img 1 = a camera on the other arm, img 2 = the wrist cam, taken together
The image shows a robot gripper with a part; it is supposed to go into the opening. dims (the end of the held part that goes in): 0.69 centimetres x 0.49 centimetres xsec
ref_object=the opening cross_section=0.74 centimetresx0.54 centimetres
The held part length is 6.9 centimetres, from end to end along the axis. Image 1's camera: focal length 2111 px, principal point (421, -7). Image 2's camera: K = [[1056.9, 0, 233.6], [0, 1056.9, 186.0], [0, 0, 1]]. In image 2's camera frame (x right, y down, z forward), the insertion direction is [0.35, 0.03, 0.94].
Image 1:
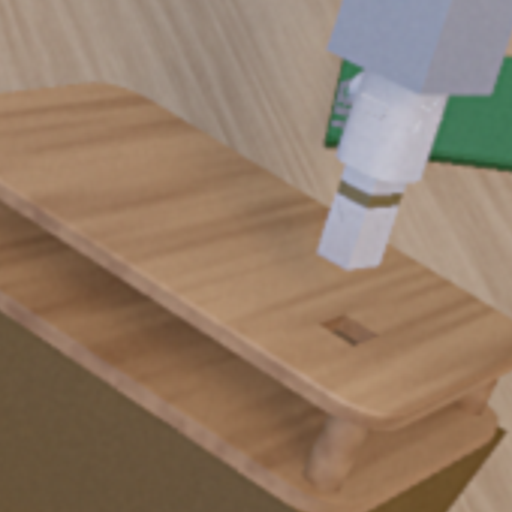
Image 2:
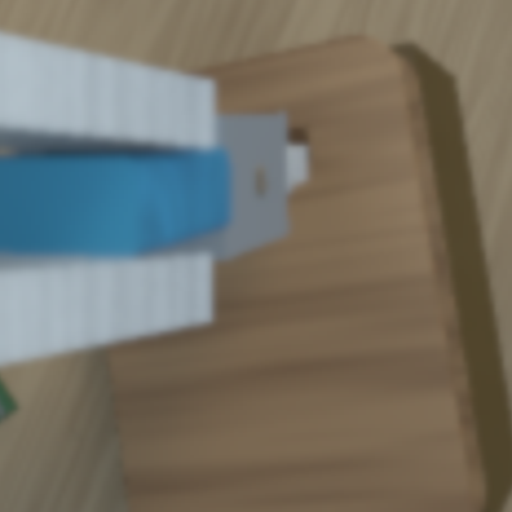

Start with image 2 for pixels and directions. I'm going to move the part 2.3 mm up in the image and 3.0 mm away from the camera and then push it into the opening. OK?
No. Swing the part's back end 6° up in the image and 2° away from the camera, pivoting on its tip. Twist it 10° counterclockwise, as seen from its back end. Then make that move, and push it straight in.

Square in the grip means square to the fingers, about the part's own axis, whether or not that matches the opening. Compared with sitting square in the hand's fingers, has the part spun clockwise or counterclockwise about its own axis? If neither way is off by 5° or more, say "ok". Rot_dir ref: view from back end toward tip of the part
ok
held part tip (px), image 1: (347, 259)
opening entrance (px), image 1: (348, 330)
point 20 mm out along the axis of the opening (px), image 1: (412, 191)
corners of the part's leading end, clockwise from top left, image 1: (316, 253), (349, 249), (378, 266), (346, 270)
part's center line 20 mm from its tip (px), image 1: (397, 110)
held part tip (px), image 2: (284, 163)
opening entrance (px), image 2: (286, 148)
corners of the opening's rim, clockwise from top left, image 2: (261, 135), (306, 126), (311, 161), (266, 169)
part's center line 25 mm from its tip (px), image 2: (225, 174)
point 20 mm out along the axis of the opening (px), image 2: (241, 137)
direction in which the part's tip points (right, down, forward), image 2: [0.34, -0.07, 0.94]
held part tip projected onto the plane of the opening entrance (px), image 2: (301, 166)
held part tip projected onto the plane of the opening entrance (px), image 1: (320, 319)

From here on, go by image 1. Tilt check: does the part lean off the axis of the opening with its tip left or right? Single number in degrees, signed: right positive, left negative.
6
